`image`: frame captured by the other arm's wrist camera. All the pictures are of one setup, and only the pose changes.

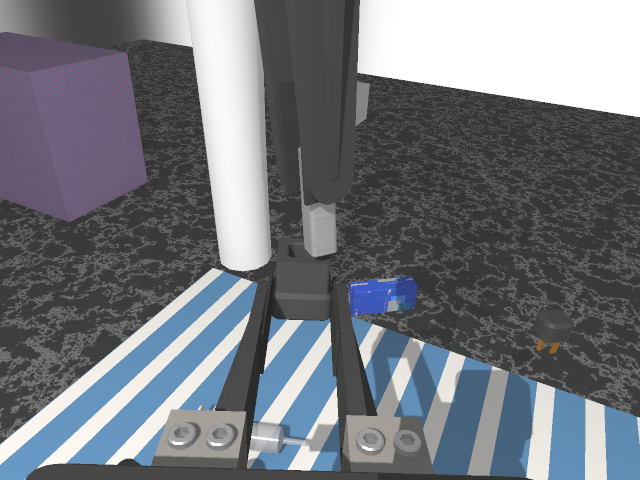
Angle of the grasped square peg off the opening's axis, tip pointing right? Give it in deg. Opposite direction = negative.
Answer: 6
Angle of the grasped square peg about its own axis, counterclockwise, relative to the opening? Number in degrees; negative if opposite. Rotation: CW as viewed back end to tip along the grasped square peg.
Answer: 21
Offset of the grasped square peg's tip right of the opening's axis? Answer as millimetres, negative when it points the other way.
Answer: 5.9
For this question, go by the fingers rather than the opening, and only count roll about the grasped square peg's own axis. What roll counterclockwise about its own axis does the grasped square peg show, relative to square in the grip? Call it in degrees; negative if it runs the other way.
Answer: -12
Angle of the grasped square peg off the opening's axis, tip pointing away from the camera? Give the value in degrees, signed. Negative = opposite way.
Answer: -1
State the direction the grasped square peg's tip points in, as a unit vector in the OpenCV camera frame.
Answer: [0.04, 0.90, 0.43]
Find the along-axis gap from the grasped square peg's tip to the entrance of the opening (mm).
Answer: 3.3 mm

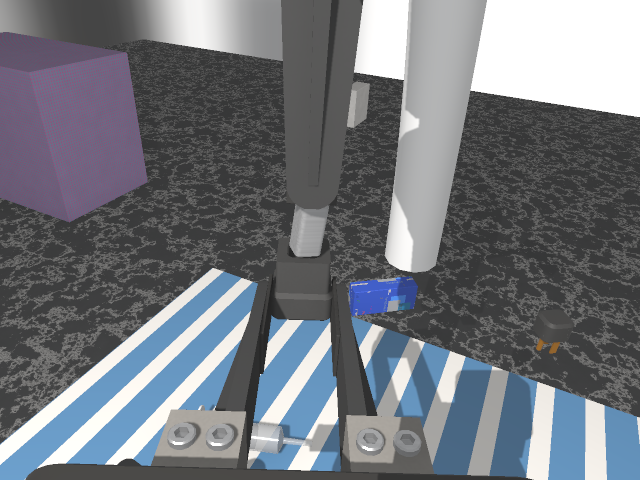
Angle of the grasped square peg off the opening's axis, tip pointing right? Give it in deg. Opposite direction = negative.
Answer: -6
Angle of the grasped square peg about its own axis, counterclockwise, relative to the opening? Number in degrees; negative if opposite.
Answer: 19
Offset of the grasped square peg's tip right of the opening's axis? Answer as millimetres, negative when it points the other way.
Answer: 0.2
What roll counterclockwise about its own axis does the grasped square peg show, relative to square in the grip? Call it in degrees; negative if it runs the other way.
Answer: 19
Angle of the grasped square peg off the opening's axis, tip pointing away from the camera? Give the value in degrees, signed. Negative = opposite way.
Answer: 1
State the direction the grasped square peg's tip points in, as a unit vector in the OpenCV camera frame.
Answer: [-0.16, 0.87, 0.46]
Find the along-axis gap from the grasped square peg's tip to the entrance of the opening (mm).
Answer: 1.4 mm

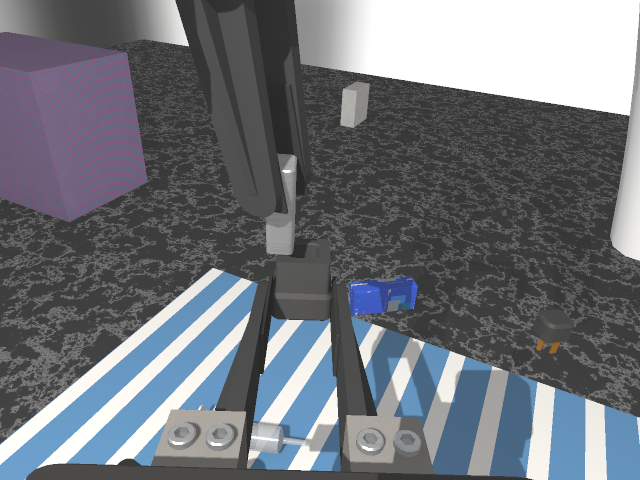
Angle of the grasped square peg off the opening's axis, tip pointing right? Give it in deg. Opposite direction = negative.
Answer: 0
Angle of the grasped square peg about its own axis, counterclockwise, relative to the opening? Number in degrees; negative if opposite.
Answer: -2
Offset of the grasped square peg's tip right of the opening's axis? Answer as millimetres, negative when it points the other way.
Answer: -8.4
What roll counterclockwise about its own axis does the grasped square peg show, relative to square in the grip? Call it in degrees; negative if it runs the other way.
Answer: 28
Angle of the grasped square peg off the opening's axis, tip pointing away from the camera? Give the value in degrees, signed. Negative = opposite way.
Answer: 17
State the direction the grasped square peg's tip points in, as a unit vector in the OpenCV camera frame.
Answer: [-0.06, 0.73, 0.69]
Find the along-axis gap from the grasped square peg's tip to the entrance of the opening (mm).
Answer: 1.4 mm

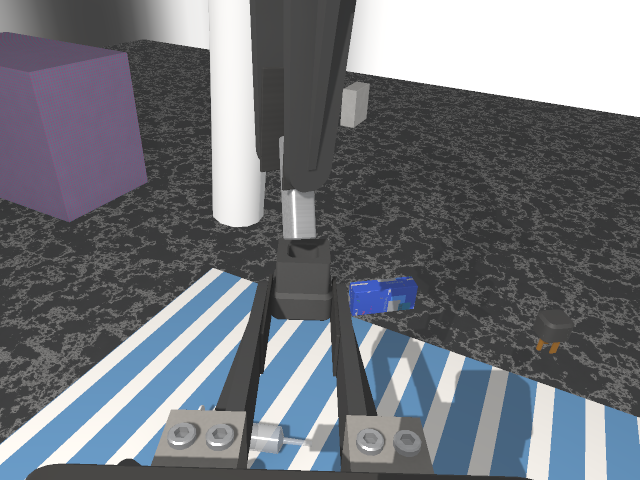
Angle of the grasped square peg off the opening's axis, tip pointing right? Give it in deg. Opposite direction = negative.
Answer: 5
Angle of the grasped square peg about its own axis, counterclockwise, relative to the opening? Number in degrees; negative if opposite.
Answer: 30
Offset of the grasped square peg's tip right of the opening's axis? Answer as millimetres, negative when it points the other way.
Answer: -1.7
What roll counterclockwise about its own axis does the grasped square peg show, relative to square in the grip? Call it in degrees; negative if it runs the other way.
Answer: -3
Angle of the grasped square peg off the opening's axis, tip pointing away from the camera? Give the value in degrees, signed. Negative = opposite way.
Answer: -25
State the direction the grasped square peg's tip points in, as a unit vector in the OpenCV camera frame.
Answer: [0.04, 1.00, 0.03]
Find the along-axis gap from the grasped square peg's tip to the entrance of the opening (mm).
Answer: 5.1 mm
